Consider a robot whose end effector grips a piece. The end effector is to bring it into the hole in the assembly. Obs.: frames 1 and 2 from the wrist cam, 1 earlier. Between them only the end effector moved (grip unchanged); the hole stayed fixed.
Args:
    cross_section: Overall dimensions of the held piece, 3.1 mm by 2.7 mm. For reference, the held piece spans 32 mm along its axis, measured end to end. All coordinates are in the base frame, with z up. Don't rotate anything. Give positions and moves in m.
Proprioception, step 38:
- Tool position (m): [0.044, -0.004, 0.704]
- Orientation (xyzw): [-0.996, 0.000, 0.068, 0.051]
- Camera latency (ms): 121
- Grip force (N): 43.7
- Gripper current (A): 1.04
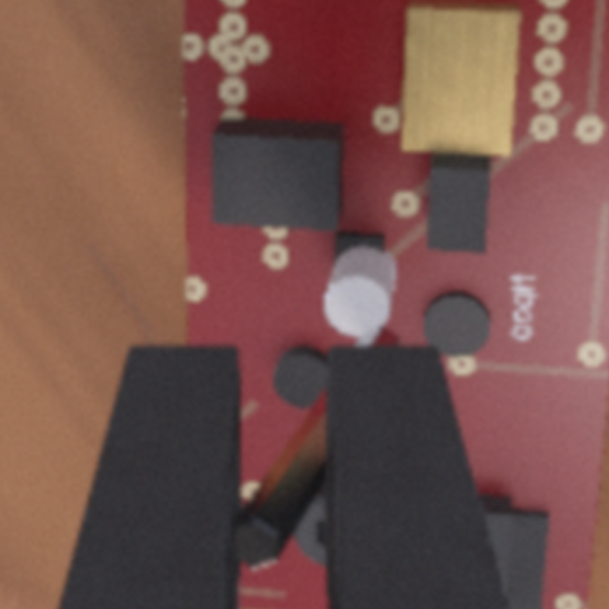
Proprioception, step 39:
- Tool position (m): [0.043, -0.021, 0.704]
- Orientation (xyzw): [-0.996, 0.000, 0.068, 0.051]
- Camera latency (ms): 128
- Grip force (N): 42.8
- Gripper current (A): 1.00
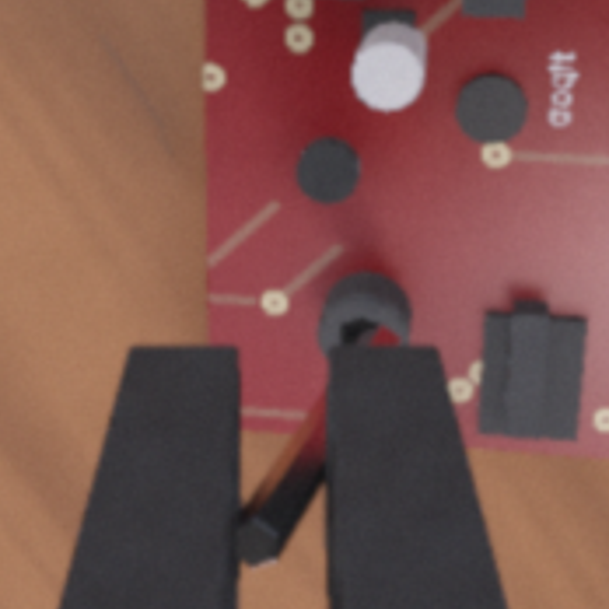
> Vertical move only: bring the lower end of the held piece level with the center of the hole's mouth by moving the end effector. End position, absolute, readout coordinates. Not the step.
[0.043, -0.021, 0.700]
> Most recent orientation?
[-0.996, 0.000, 0.068, 0.051]
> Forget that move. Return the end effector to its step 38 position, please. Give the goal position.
[0.044, -0.004, 0.704]
